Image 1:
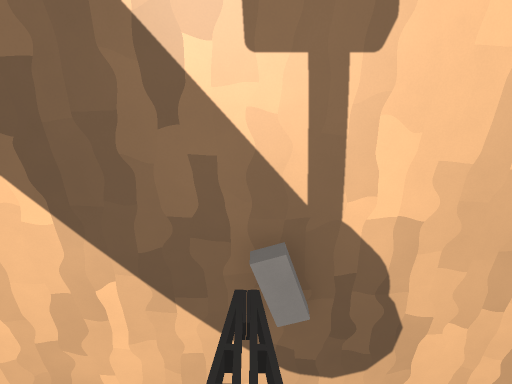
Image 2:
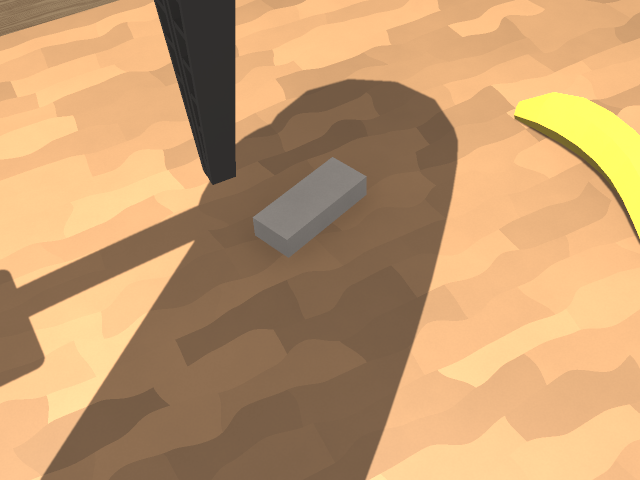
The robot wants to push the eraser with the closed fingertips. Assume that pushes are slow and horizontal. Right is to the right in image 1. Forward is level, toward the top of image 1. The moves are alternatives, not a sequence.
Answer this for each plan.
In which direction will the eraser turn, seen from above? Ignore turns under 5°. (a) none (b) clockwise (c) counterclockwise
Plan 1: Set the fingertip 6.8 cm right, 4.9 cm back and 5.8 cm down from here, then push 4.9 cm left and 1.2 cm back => b
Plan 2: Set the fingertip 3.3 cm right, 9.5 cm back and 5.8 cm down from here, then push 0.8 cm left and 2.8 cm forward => a
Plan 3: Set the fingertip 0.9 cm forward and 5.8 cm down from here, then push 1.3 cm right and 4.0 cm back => a
